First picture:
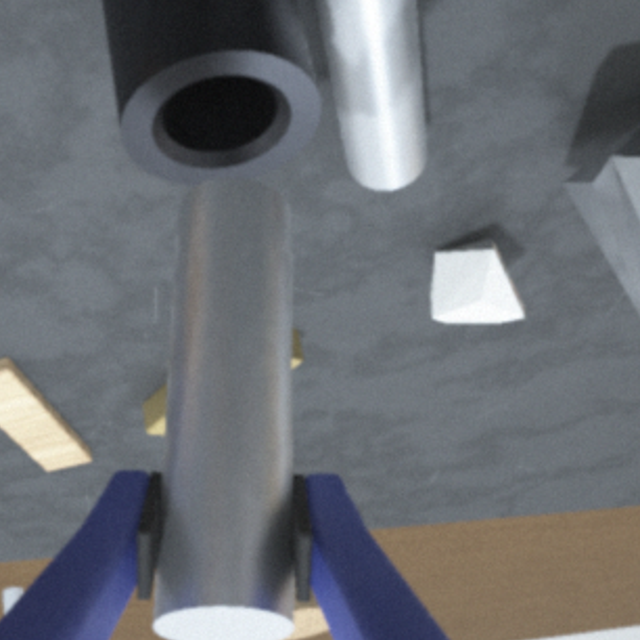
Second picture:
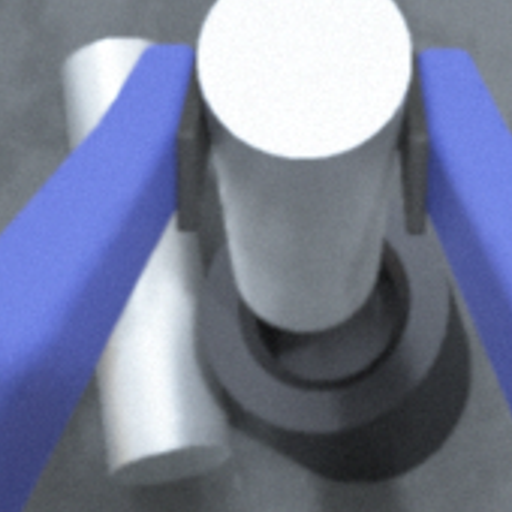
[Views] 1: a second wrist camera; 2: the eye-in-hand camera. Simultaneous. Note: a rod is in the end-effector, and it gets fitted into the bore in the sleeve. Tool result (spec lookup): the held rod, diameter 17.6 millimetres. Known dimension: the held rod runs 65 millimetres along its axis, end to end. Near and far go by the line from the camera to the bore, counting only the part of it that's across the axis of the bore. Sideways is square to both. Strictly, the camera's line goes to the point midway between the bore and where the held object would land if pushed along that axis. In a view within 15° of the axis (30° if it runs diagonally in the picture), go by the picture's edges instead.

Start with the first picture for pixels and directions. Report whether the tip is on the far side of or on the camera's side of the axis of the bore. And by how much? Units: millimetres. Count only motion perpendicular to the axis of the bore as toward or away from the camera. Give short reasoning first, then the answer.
The first picture: tip at x=234, y=214, bore at x=222, y=124
The second picture: tip at x=306, y=257, bore at x=323, y=302
Let g be the gap along the axis, d the offset away from the first picture's camera, and s the offset to the right in the first picture
s ≈ -0.8 mm
In the first picture it looks 13.7 mm out along the axis: 0.78 g + 0.63 d = 13.7
In the second picture it looks 5.6 mm out along the axis: 0.33 g + 0.86 d + 0.38 s = 5.6
Solving: g = 17.4 mm, d = 0.2 mm
Final answer: 0.2 mm to the far side
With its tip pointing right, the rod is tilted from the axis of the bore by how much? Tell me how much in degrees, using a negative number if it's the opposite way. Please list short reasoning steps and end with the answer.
Tip at x=234, y=214
50 mm back along its center line: x=226, y=515
If it were straight, that would be at x=293, y=517
The difference has a component of 63.8 px left
At about 7.46 px/mm, that's 63.8 / 7.46 = 8.6 mm
Its back end leans asin(8.6 / 50) = 10° that way, so its tip points right
Final answer: 10
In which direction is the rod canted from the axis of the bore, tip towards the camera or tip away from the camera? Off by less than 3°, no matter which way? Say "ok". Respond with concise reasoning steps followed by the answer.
If it were straight, the rod would be seen about 56° from end-on
It's seen about 52° from end-on
Its back end leans 56 - 52 = 4° towards the camera, so its tip points away from the camera
Final answer: away
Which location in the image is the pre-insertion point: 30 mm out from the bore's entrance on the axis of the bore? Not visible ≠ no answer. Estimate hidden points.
x=252, y=281
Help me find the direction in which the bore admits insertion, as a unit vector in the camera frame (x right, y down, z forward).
[-0.18, -0.89, 0.43]
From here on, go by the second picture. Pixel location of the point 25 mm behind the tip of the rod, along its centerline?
x=305, y=197
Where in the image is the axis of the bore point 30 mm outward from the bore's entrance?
x=279, y=226
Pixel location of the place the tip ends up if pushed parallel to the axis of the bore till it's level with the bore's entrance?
x=329, y=299
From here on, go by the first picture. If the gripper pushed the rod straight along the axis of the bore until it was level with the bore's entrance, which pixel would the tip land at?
x=217, y=126
